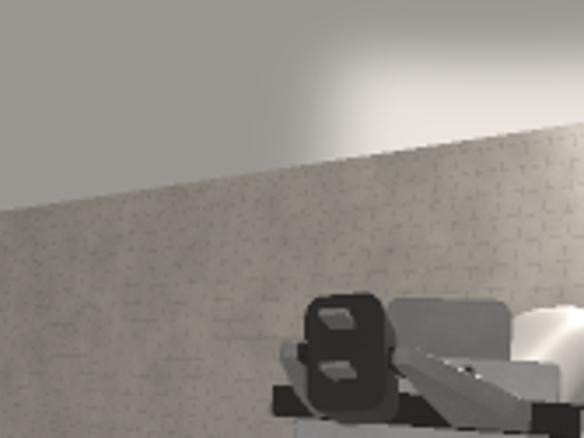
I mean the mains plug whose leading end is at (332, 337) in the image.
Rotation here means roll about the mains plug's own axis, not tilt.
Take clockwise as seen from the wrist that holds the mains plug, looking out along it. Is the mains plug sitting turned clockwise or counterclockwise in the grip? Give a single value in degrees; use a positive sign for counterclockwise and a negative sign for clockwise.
-7
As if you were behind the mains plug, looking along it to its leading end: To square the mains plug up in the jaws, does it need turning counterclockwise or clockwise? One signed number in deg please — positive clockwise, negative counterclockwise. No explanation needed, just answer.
-7
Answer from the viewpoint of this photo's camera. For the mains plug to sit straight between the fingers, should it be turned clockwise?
Yes
